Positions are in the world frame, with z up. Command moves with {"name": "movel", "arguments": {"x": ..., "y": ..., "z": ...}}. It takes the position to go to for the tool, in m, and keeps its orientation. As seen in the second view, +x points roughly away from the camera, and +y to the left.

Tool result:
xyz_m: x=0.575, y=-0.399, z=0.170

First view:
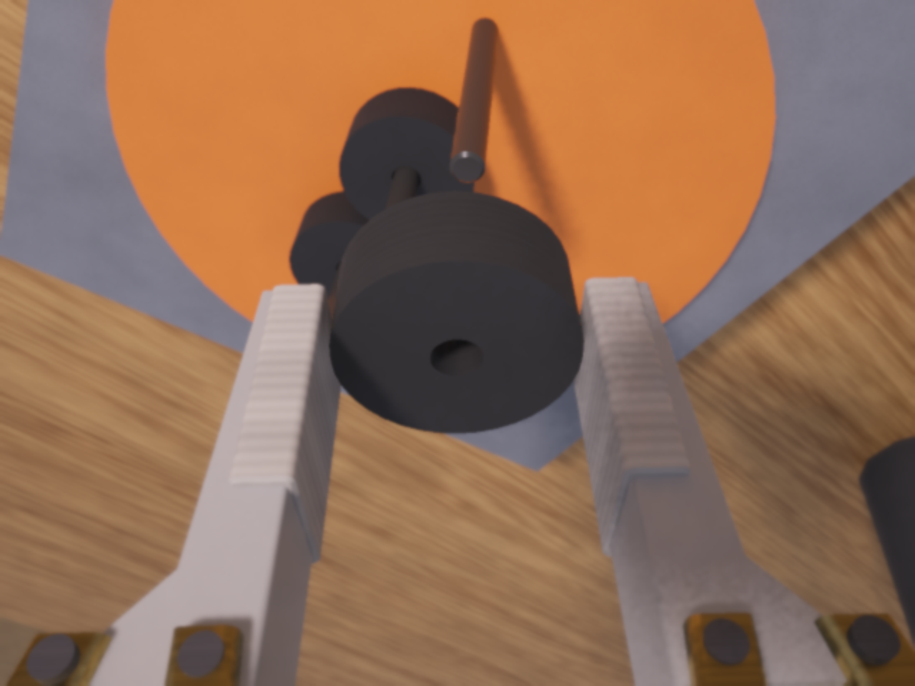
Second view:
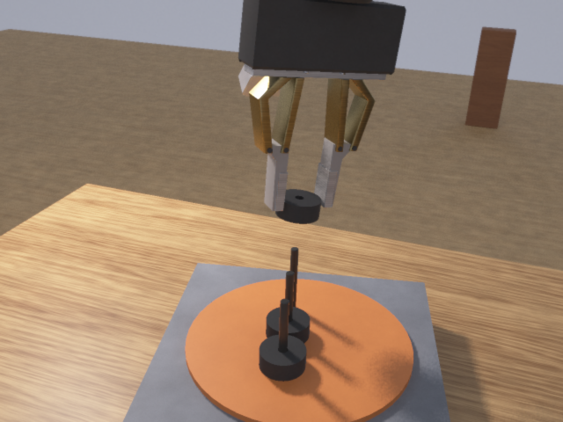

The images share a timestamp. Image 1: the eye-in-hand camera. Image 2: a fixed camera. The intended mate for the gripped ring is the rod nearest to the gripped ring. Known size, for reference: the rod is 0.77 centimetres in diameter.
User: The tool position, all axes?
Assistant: x=0.575, y=-0.399, z=0.170
